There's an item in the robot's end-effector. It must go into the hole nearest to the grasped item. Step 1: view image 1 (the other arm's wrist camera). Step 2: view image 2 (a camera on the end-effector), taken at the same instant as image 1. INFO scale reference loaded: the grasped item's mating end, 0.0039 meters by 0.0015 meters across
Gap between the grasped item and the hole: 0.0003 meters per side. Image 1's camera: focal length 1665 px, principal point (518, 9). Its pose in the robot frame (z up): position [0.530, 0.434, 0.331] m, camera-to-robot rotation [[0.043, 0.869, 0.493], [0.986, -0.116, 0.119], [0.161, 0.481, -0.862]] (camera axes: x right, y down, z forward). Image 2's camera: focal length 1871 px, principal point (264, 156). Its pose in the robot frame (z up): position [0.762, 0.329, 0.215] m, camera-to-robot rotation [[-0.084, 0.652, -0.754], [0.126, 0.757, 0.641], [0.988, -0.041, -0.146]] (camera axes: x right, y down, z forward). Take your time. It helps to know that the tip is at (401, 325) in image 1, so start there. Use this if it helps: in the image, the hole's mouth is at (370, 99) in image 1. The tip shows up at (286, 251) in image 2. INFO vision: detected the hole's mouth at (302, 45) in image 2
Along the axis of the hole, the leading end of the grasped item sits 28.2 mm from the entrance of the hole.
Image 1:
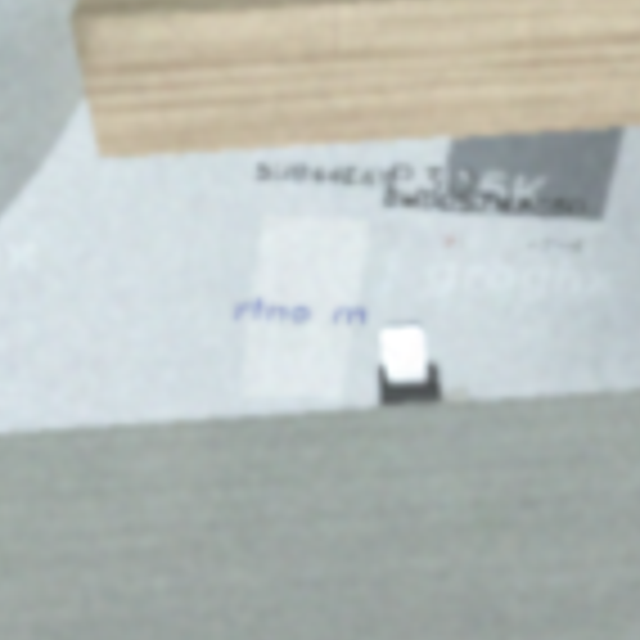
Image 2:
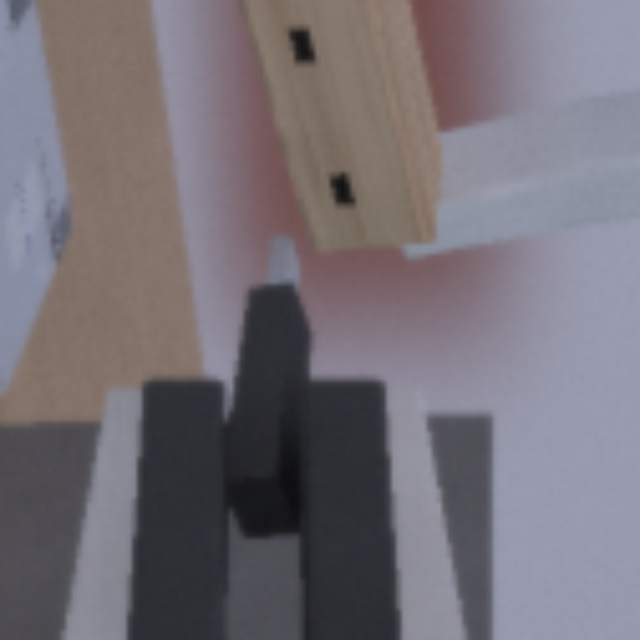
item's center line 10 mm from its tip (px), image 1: (410, 396)
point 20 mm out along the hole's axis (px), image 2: (277, 182)
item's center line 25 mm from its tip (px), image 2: (262, 482)
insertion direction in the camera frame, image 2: [0.13, -0.65, 0.75]
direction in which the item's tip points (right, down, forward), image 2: [0.08, -0.67, 0.74]
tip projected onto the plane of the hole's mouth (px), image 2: (320, 51)
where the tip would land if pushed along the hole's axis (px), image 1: (380, 108)
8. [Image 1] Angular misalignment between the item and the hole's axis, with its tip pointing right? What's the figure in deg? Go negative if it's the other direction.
-1
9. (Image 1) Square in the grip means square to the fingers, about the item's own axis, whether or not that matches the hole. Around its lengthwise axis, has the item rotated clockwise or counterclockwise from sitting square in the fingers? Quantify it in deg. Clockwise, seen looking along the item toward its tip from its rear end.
Unclear from this view: probably between 1° clockwise and 29° counterclockwise. A closer look or another angle would help.
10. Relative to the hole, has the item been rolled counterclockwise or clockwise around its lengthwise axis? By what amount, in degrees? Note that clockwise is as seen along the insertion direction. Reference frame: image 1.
Can't tell exactly from this view: probably between 5° clockwise and 25° counterclockwise. I'd look again from closer, or from another side.
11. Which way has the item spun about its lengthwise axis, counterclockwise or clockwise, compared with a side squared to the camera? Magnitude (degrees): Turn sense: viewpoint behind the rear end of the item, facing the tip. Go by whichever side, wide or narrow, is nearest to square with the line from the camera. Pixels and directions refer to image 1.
Can't tell exactly from this view: probably between 7° clockwise and 39° counterclockwise. A closer look or another angle would help.
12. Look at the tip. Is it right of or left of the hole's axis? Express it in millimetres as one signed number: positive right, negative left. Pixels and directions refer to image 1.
0.8
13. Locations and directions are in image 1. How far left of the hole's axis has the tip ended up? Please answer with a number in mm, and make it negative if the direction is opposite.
-0.8
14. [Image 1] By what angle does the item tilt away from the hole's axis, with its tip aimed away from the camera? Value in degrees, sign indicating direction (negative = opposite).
2
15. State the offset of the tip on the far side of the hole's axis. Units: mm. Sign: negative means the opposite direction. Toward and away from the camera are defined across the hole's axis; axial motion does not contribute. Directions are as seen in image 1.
-1.7
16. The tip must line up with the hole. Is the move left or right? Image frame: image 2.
left
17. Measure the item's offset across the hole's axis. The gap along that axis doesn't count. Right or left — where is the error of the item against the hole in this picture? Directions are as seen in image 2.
Right
